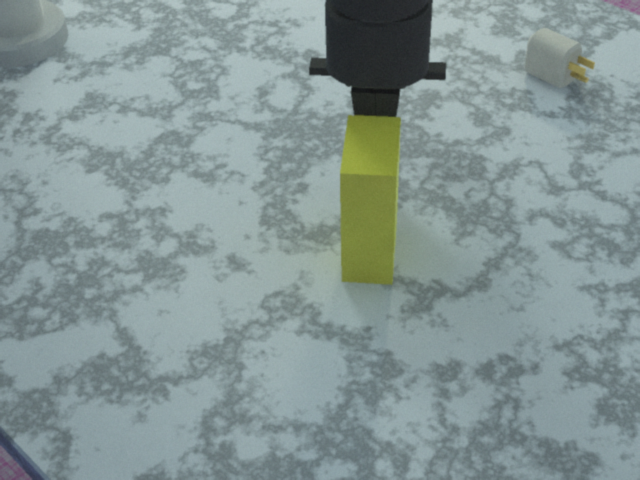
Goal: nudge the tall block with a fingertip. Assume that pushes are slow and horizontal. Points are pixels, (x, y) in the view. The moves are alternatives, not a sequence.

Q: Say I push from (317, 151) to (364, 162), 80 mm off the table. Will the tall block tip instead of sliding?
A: Yes.

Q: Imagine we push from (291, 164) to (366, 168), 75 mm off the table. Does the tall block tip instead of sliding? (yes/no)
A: yes

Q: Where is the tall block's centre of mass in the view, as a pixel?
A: (370, 201)
